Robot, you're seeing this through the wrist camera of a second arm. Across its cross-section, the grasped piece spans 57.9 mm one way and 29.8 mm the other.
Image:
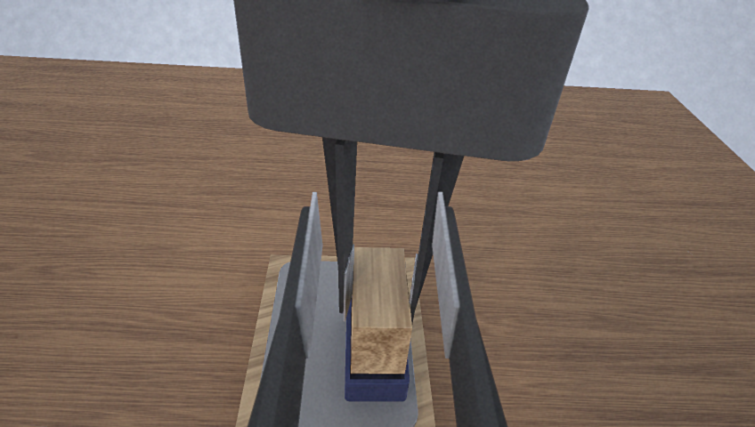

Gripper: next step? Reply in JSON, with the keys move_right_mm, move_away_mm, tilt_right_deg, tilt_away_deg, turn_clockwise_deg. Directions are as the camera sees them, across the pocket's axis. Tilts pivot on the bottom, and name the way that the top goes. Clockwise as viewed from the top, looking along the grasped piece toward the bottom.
{"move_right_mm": 0.1, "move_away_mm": 0.1, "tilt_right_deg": 0, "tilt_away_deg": 0, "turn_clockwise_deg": 0}
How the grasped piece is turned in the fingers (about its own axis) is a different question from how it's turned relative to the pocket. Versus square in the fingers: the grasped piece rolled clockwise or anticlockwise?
Anticlockwise
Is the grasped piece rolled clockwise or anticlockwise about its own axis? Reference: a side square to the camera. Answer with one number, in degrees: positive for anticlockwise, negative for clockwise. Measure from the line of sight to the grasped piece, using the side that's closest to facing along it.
+6
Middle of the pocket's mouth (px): [376, 335]
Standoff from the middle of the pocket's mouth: 4.7 mm
